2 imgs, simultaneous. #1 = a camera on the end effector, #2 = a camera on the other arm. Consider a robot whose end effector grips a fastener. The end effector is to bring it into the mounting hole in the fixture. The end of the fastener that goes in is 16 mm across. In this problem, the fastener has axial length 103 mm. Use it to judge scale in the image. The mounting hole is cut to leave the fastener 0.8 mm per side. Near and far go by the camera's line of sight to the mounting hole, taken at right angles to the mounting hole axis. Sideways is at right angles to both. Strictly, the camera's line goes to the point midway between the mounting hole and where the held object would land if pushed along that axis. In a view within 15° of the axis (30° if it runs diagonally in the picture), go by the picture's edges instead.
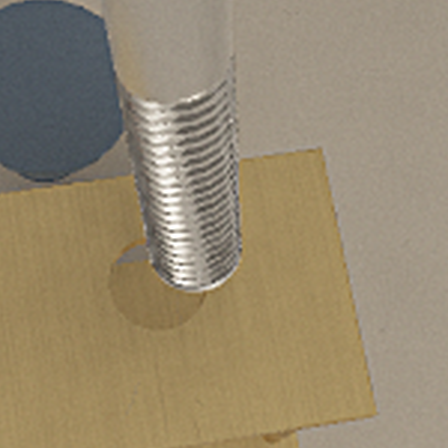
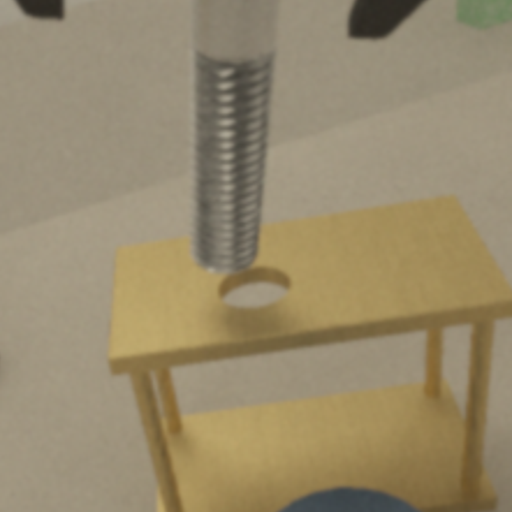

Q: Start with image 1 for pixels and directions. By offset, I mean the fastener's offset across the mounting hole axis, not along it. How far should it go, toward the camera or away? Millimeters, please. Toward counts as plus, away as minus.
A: +4.2 mm
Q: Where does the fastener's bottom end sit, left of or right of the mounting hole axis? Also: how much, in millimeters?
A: right, 4.0 mm
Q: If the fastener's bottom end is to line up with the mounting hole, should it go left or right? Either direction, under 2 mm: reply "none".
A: left
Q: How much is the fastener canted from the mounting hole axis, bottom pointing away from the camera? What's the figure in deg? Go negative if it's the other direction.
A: -8
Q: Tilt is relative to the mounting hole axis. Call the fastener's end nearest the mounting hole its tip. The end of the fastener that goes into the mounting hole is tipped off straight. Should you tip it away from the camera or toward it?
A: away
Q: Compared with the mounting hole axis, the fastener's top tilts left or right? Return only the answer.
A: left
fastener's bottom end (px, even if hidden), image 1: (195, 253)
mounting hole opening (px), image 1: (157, 282)
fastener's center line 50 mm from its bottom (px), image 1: (174, 67)
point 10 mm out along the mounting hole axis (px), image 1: (163, 267)
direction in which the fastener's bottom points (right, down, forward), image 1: [0.12, 0.39, 0.91]
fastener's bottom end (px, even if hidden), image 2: (224, 252)
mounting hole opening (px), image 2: (253, 286)
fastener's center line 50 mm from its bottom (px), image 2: (233, 50)
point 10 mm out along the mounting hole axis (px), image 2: (249, 249)
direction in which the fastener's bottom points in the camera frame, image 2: [0.00, 0.58, 0.81]
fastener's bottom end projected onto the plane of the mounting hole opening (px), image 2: (230, 292)
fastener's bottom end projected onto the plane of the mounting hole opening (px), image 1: (187, 270)
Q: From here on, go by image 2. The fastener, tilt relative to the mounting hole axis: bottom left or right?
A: left
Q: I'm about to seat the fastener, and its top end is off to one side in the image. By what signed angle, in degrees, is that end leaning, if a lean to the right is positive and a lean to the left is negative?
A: 8°
